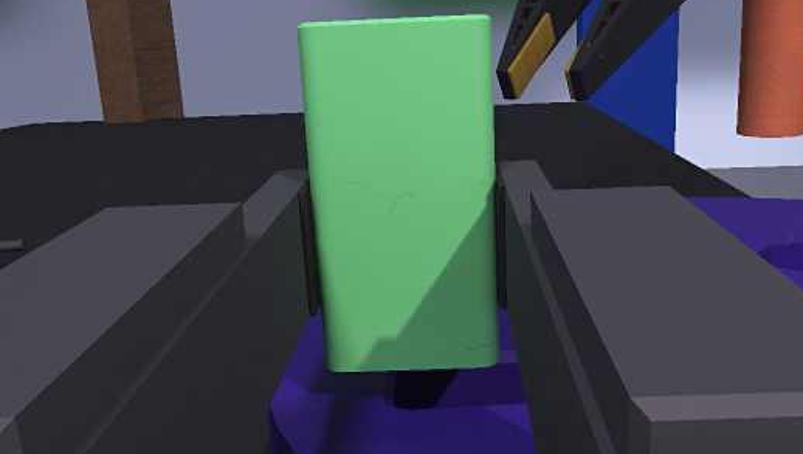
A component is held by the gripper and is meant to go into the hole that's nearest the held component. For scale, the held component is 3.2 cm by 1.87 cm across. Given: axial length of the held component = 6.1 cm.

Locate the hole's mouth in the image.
(478, 376)

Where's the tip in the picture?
(414, 352)

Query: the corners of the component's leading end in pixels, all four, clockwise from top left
(340, 337), (491, 332), (497, 368), (327, 374)

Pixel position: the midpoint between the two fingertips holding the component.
(409, 220)

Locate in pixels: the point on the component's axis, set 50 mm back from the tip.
(399, 87)

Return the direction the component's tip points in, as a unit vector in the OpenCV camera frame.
[0.04, 0.97, 0.24]

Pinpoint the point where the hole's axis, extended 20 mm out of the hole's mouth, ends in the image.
(475, 280)

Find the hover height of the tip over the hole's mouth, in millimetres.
7.2 mm

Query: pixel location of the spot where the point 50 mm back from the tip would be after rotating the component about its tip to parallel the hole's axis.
(399, 87)

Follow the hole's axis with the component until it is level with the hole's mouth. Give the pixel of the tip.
(415, 387)

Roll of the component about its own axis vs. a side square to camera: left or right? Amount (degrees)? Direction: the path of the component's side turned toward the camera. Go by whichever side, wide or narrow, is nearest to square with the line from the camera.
left, 4°

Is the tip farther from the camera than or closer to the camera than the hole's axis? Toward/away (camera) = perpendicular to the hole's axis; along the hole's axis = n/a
closer

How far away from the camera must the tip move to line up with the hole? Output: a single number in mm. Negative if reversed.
3.4

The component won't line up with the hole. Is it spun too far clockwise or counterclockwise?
It's spun 2° too far clockwise.

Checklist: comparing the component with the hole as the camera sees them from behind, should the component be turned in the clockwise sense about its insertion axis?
No
